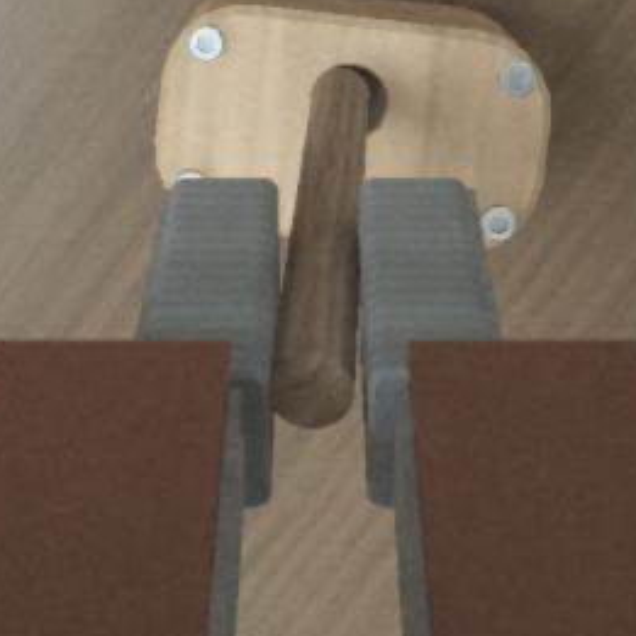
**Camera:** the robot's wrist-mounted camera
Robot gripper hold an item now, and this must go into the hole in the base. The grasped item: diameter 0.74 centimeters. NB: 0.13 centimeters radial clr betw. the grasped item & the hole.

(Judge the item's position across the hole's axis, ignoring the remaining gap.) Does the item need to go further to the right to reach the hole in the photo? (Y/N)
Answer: Y

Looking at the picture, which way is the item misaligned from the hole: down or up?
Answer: Up

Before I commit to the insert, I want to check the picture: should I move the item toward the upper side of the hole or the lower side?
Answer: Move it toward the lower side in the picture.

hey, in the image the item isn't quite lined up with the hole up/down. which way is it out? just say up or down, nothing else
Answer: up

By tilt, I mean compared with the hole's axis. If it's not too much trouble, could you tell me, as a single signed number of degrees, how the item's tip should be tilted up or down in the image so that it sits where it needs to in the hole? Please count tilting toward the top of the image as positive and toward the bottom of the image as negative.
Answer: -10.9°

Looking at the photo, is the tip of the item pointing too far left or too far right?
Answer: It's pointing too far right.
